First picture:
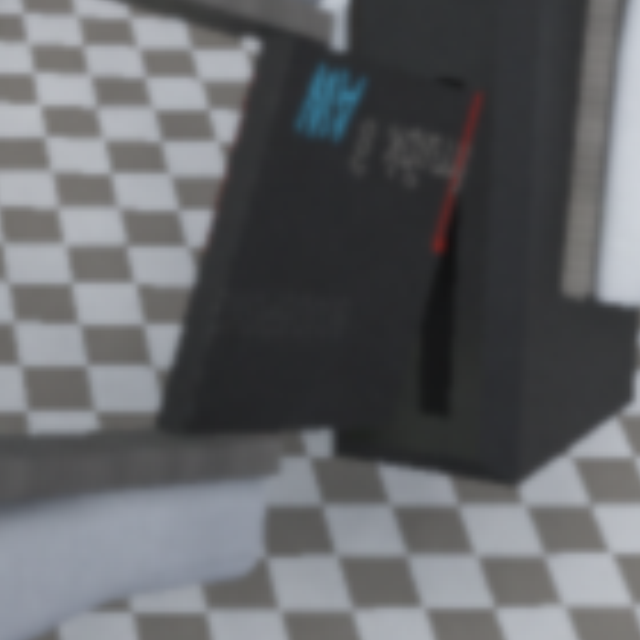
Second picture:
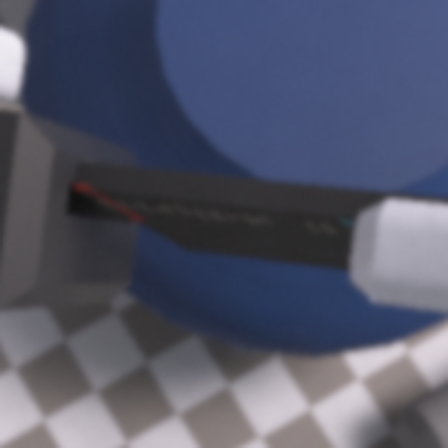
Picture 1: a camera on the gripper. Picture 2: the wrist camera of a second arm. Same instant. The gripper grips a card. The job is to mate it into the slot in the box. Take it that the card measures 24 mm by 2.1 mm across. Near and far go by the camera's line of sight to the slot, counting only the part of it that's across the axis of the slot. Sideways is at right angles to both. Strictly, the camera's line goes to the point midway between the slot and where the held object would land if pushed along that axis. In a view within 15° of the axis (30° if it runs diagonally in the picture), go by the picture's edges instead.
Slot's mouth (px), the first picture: [440, 249]
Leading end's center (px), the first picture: [425, 258]
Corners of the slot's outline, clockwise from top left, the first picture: [430, 77], [464, 79], [450, 418], [417, 413]
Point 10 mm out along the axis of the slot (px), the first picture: [383, 274]
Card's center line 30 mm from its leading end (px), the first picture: [237, 235]
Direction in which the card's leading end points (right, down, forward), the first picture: [0.46, 0.05, 0.88]
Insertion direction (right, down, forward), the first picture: [0.49, -0.16, 0.86]
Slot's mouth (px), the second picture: [103, 205]
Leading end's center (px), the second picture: [135, 209]
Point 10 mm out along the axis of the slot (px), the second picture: [220, 220]
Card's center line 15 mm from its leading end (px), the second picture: [307, 228]
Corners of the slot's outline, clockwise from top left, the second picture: [69, 181], [135, 196], [132, 224], [64, 214]
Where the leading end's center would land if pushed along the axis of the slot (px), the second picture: [103, 205]
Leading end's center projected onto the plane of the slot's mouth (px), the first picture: [440, 251]
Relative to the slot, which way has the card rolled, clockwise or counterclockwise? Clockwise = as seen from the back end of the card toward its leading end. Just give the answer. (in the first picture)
Clockwise
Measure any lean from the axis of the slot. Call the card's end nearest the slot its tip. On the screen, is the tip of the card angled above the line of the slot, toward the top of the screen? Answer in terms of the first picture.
No
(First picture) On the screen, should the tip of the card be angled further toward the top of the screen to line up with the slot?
Yes
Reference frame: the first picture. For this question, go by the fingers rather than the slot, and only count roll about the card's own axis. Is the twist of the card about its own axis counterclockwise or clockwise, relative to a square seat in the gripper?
Clockwise
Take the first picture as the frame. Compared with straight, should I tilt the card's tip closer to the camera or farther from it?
Closer to the camera.
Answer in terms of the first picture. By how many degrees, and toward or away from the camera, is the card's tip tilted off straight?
6 degrees, away from the camera.
